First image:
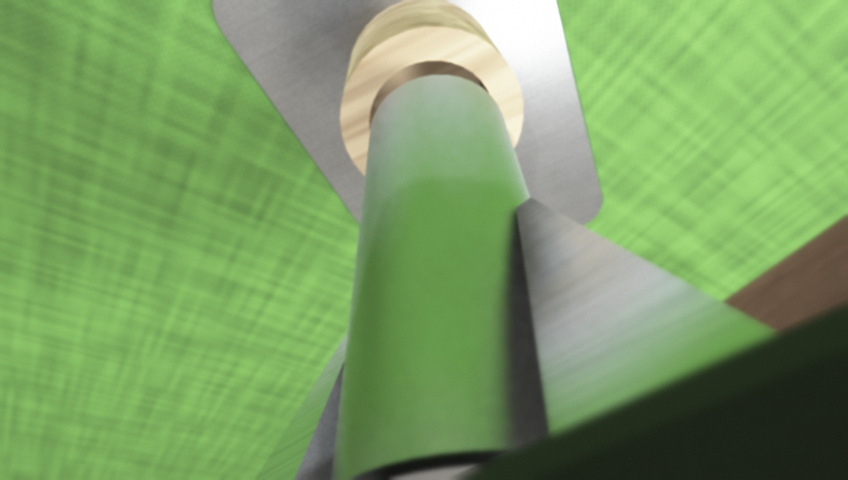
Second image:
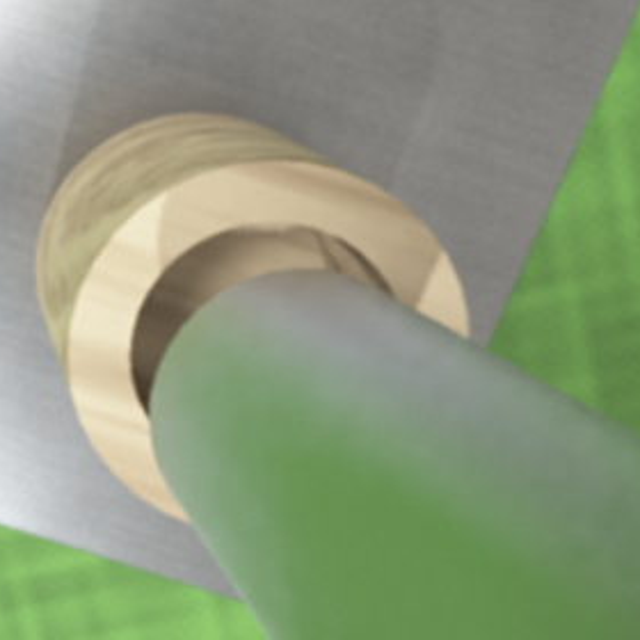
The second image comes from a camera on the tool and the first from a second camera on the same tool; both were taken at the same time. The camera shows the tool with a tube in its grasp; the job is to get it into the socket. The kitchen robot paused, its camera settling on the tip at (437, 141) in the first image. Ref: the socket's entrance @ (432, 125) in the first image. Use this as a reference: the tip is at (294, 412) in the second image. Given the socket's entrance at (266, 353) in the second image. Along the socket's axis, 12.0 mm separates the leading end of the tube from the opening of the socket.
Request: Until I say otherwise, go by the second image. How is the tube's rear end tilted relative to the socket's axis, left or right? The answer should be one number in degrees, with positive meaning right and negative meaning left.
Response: +5

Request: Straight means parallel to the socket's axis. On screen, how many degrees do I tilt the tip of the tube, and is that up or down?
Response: 2°, up

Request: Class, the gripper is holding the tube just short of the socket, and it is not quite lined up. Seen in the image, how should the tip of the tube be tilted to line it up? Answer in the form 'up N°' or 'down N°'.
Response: up 2°

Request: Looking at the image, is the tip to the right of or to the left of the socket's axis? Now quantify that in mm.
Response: left, 1 mm

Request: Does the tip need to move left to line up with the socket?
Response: no

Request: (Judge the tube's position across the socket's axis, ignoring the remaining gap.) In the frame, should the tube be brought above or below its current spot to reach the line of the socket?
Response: Above

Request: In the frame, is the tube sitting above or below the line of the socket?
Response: Below
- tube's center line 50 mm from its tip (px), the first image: (456, 332)
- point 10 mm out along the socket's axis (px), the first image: (436, 143)
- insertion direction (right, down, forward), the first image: [-0.07, -0.63, 0.78]
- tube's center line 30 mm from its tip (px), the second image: (488, 590)
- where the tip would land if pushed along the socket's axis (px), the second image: (254, 362)
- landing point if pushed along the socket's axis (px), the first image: (433, 118)

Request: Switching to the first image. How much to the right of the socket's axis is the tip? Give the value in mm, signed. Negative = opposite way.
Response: 0
